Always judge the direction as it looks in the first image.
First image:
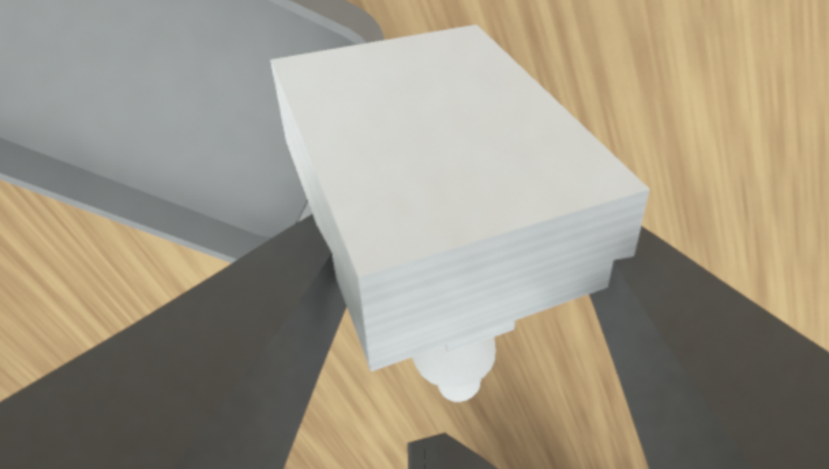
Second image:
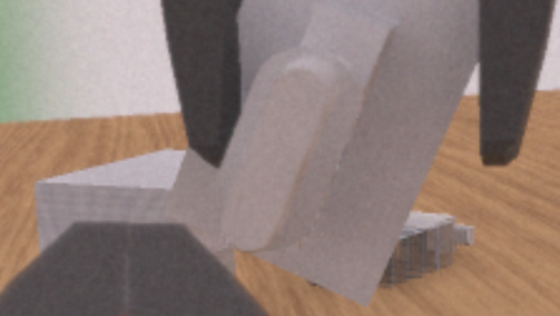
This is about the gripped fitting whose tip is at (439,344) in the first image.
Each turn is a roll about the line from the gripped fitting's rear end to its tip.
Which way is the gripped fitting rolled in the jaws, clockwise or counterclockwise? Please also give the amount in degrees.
24.8 deg counterclockwise
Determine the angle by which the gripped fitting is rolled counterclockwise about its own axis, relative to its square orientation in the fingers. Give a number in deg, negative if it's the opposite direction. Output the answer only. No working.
24.8
